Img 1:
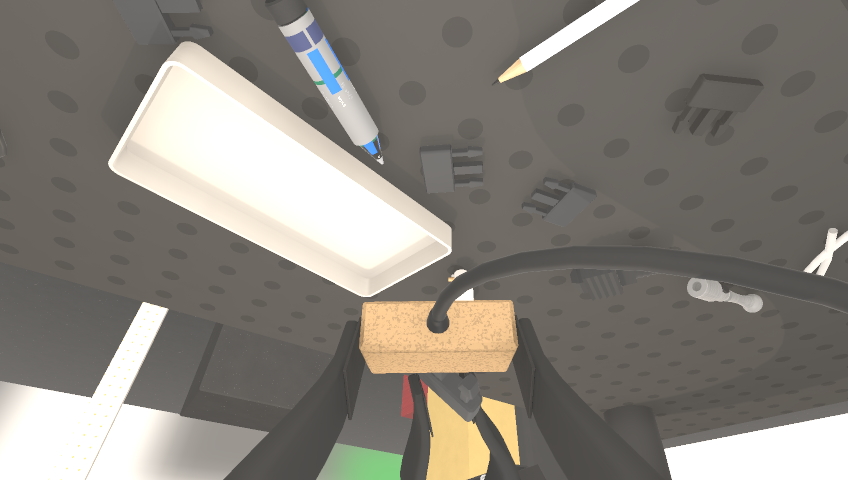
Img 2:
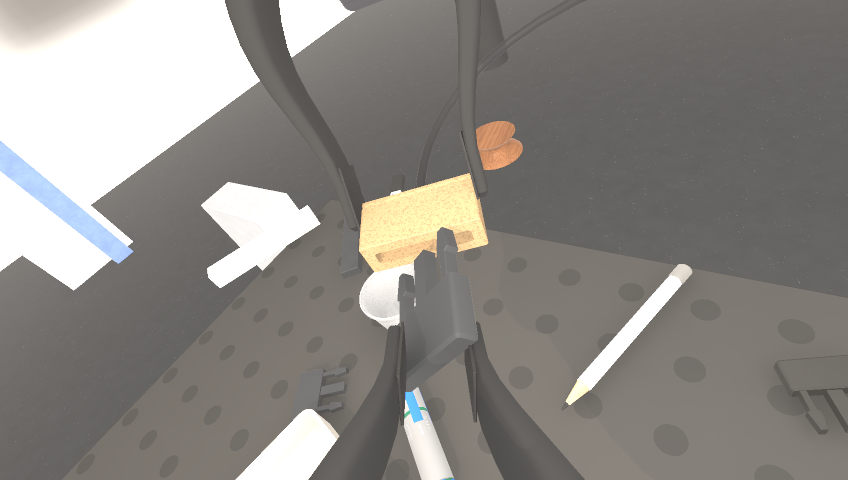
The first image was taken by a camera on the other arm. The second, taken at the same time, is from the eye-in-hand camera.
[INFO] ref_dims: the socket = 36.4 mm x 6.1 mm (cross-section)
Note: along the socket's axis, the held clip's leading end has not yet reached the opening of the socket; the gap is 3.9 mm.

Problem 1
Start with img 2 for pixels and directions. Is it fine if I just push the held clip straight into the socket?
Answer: Not yet. Turn the held clip 42 deg clockwise, as seen from its back end. Then slide it straight in.
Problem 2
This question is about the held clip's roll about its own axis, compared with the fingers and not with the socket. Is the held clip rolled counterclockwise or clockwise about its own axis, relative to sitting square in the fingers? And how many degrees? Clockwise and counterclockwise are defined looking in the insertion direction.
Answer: 32 deg clockwise
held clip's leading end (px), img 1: [438, 354]
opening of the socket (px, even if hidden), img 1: [438, 350]
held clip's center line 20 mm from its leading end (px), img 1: [438, 370]
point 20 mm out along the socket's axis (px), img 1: [438, 367]
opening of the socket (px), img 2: [423, 247]
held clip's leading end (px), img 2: [424, 255]
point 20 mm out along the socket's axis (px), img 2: [426, 293]
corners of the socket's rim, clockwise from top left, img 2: [374, 254], [470, 229], [474, 240], [380, 264]
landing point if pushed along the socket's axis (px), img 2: [423, 247]
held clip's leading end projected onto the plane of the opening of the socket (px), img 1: [438, 350]
